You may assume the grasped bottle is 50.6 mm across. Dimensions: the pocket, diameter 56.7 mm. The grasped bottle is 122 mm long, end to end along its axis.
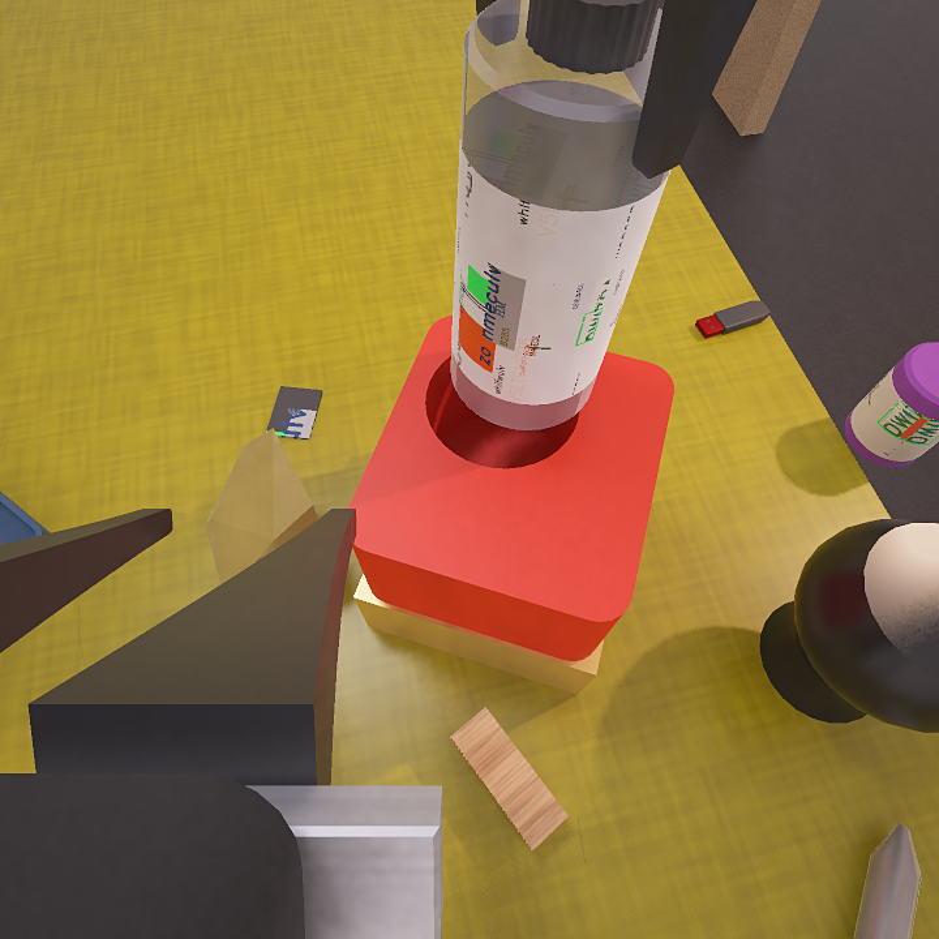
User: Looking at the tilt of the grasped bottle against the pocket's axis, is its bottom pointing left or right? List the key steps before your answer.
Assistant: Bottom at (521, 373)
50 mm back along its center line: (542, 265)
If it were straight, that would be at (534, 268)
The difference has a component of 7.4 px right
At about 3.48 px/mm, that's 7.4 / 3.48 = 2.1 mm
Its rear end leans asin(2.1 / 50) = 2° that way, so its bottom points left
Answer: Left
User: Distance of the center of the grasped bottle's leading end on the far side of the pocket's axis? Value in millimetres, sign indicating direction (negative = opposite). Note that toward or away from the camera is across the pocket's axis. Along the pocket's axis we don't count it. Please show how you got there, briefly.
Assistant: Bottom at (521, 373), pocket at (502, 400)
Gap along the axis ≈ 10.7 mm
Pushed straight in, it lands at (519, 391)
Its miss has a component of 11.0 px away from the camera
Scale that way ≈ 2.23 px/mm
Offset = 11.0 / 2.23 = 4.9 mm
Answer: 4.9
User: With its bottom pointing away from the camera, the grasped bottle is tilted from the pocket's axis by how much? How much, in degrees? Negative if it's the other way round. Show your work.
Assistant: If it were straight, the grasped bottle would be seen about 37° from end-on
It's seen about 39° from end-on
Its rear end leans 39 - 37 = 2° away from the camera, so its bottom points towards the camera
Answer: -2
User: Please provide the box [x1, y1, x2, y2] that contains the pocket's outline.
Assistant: [425, 340, 579, 468]
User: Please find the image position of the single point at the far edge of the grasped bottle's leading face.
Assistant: (526, 325)
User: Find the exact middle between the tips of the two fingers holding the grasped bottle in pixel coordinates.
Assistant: (569, 97)
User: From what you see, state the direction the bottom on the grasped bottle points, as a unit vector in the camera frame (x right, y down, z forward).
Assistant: [-0.05, 0.50, 0.86]
